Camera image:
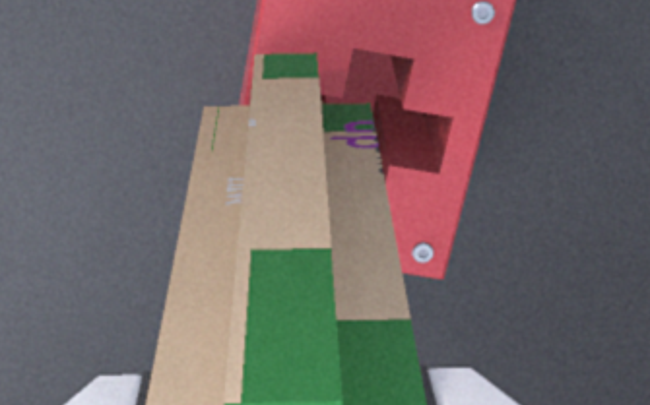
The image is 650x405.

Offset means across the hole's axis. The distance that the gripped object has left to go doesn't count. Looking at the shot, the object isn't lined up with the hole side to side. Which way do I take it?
Right
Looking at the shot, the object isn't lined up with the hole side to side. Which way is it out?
Left
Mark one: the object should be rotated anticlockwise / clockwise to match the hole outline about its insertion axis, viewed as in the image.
clockwise
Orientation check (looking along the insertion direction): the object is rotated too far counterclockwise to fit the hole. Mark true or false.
True
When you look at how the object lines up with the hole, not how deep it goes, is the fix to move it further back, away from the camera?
Yes
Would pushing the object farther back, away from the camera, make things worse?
No
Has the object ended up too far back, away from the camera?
No
